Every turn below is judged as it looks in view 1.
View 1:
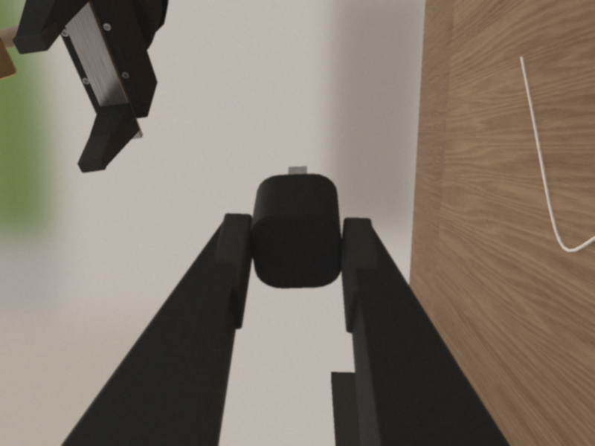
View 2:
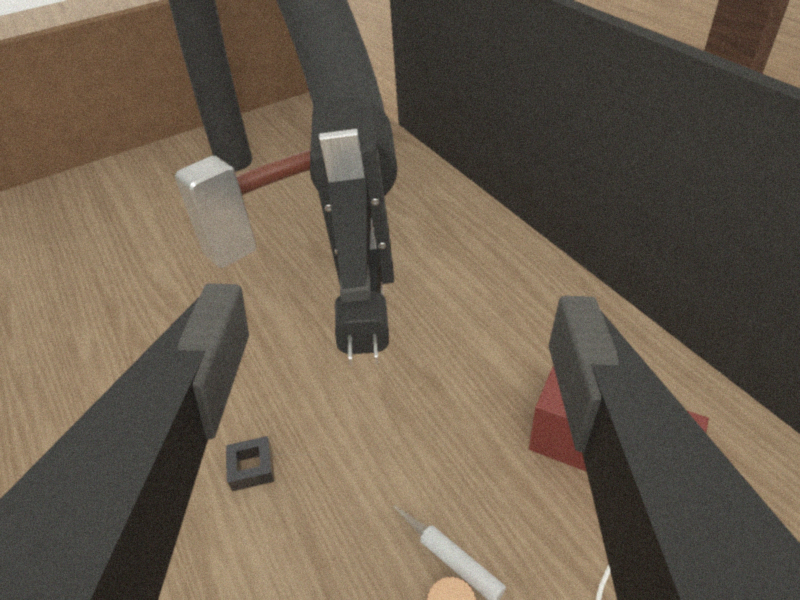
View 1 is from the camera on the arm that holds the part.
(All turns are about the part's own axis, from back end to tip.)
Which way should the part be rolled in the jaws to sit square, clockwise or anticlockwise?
clockwise
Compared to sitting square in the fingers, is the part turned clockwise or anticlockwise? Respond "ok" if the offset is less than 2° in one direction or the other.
anticlockwise
